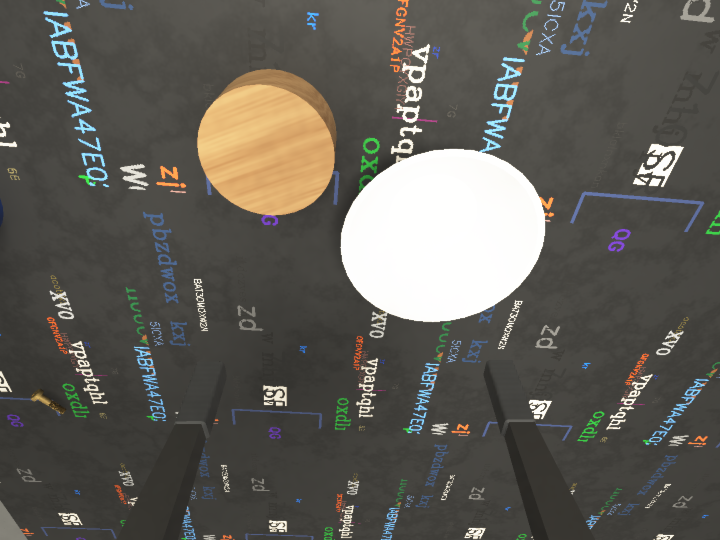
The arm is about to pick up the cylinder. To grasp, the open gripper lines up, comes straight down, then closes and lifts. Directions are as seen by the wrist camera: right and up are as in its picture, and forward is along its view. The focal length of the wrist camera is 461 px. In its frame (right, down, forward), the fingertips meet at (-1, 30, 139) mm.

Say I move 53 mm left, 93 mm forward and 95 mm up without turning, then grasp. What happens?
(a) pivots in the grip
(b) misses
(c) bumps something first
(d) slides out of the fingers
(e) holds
c
